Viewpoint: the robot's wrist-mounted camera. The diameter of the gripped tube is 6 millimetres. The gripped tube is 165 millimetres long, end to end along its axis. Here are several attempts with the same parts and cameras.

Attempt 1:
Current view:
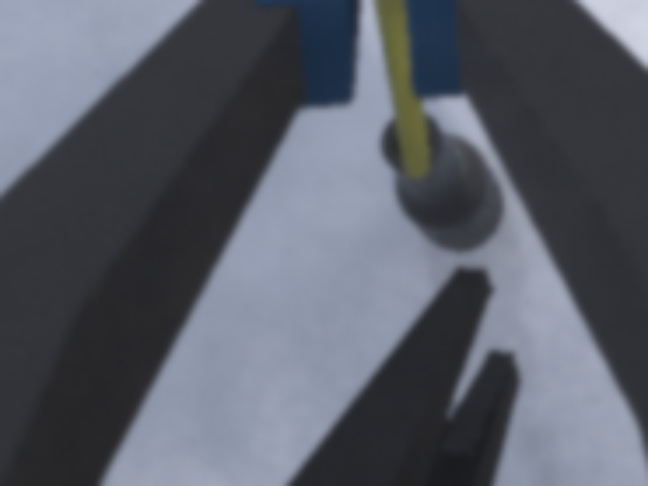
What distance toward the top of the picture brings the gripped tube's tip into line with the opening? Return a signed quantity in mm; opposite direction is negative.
+8
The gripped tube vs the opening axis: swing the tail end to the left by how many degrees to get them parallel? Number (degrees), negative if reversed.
+8.0
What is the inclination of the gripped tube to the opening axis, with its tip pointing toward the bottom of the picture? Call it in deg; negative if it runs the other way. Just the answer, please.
+0.8
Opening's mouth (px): [411, 141]

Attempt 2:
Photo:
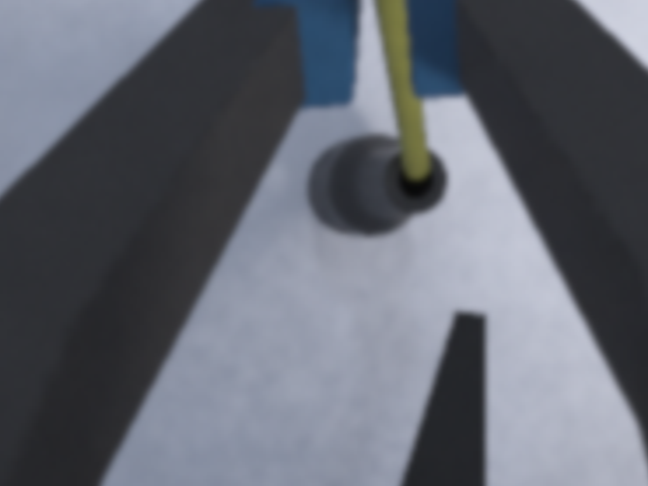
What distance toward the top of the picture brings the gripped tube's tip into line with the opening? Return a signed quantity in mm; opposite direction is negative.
-3
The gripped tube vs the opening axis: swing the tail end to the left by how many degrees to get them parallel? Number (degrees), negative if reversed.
-15.1
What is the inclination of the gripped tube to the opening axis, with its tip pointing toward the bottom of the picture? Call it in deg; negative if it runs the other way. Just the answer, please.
+11.0
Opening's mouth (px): [416, 180]

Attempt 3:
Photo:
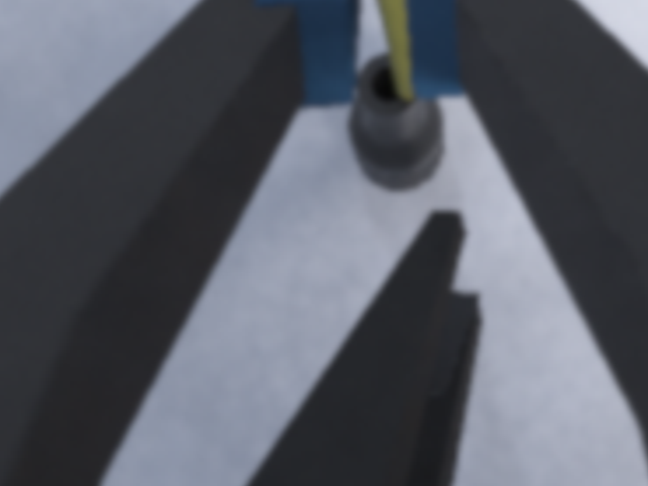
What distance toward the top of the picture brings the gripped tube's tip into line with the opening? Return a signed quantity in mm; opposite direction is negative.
+1
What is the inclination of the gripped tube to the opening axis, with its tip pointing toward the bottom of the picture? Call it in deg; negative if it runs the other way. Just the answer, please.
-4.3
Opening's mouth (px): [388, 84]

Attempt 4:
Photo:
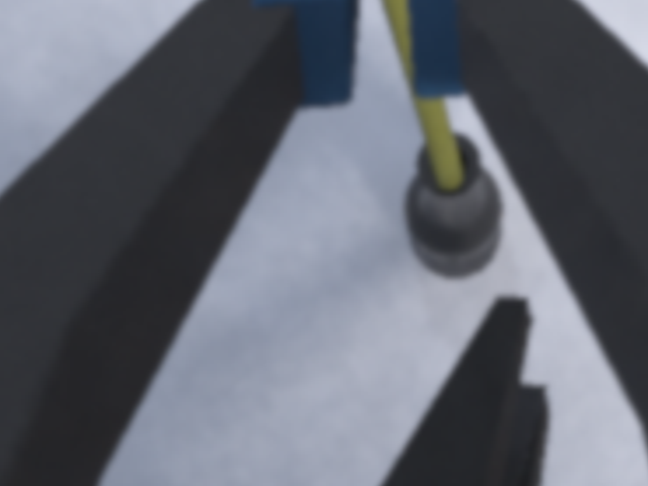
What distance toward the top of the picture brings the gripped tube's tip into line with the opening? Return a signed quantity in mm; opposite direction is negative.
+3
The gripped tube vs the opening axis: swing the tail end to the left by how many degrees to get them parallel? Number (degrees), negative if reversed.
-2.5
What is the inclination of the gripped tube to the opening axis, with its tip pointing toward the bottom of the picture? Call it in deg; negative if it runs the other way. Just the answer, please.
+0.9
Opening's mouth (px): [449, 163]

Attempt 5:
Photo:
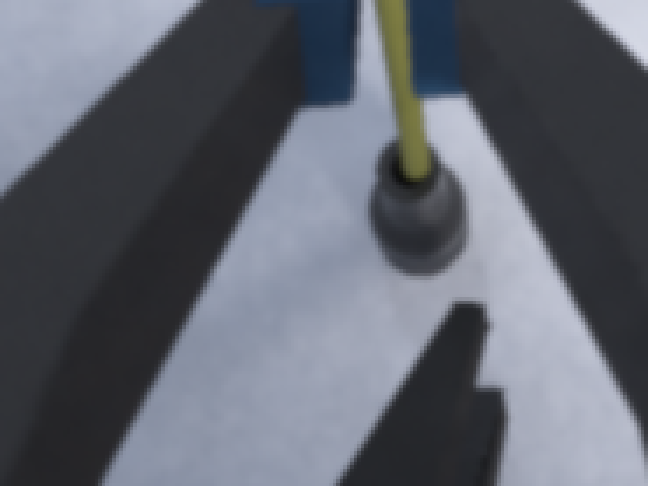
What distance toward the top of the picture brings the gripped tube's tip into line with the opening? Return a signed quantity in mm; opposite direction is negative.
0
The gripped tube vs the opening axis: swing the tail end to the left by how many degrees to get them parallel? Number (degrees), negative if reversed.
+0.7
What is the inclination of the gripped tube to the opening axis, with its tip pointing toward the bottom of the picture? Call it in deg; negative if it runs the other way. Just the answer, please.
+0.8
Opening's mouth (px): [408, 168]

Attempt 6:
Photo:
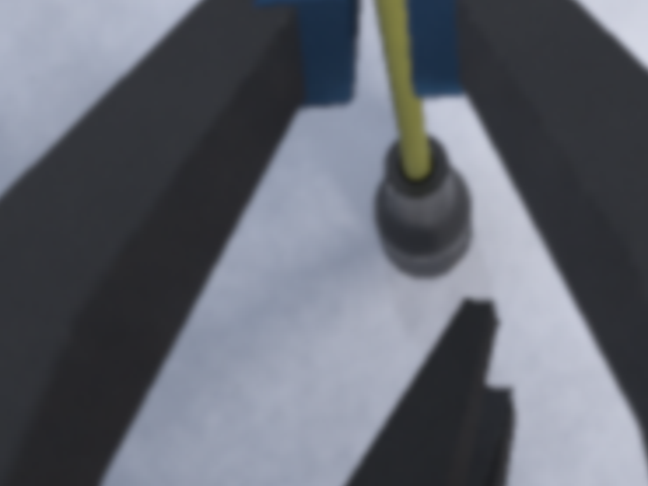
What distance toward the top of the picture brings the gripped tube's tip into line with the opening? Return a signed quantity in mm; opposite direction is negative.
0
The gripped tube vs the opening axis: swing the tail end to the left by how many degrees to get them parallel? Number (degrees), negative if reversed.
0.0
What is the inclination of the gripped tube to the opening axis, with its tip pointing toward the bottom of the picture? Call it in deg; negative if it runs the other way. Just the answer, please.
0.0
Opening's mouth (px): [416, 165]

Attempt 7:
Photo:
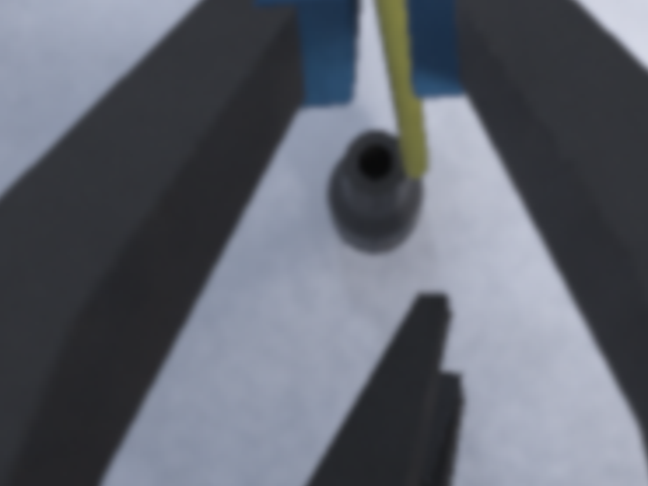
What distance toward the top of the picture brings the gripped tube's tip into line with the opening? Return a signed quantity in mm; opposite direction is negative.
+2
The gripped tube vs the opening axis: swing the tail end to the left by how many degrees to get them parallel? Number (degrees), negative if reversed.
-3.7
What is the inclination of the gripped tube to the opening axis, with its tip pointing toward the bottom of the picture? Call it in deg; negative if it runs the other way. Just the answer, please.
+4.0
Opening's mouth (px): [375, 162]

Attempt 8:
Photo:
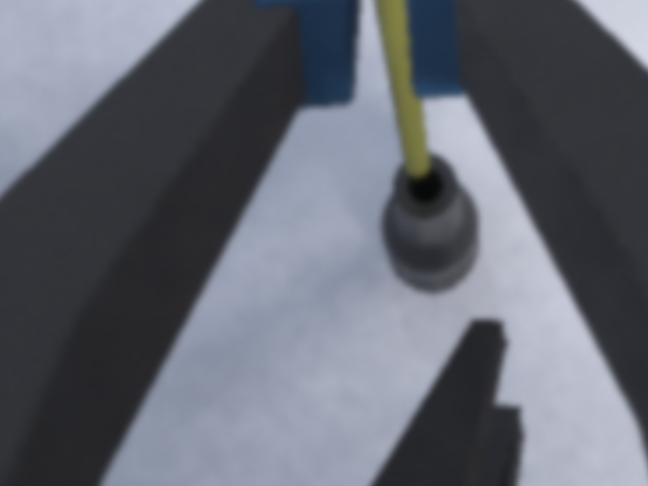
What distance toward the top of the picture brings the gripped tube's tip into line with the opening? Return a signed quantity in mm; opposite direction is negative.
-4
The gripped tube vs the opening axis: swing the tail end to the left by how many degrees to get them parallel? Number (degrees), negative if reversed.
0.0
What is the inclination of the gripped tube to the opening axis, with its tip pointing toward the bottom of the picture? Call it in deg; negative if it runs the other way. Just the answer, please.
0.0
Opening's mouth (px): [425, 185]
